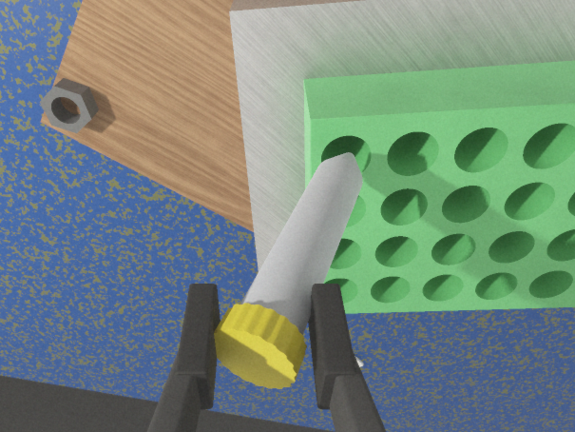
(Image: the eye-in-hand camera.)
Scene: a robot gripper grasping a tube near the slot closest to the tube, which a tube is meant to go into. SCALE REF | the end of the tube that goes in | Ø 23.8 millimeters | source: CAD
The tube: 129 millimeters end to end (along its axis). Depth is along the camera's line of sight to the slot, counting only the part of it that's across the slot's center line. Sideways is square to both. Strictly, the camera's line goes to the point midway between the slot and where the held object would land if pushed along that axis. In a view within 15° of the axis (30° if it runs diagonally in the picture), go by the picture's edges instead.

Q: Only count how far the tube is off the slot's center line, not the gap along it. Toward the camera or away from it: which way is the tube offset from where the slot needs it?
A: Toward
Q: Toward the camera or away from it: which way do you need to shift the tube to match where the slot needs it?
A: Away
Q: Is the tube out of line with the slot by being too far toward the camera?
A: Yes
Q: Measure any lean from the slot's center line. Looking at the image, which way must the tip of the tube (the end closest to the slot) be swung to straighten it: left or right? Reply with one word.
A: left
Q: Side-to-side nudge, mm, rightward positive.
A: -2 mm
